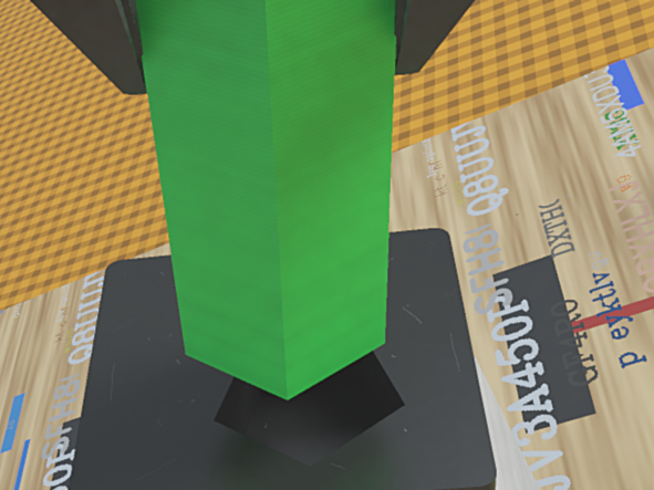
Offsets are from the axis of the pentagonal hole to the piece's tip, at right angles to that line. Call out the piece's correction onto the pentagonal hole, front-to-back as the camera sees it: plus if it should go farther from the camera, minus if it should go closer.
-1.6 mm
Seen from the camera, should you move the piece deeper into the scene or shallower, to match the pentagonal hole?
Shallower
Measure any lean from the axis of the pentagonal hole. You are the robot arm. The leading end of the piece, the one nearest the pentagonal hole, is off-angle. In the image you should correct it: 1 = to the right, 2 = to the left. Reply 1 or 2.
1
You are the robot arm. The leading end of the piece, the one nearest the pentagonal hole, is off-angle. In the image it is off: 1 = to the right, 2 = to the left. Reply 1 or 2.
2
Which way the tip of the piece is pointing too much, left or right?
It points too much to the left.
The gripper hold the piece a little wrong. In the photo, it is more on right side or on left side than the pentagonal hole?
Left side
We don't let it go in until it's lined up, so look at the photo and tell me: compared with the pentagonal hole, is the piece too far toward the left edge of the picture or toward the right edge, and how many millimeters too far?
Toward the left edge, 2.4 mm
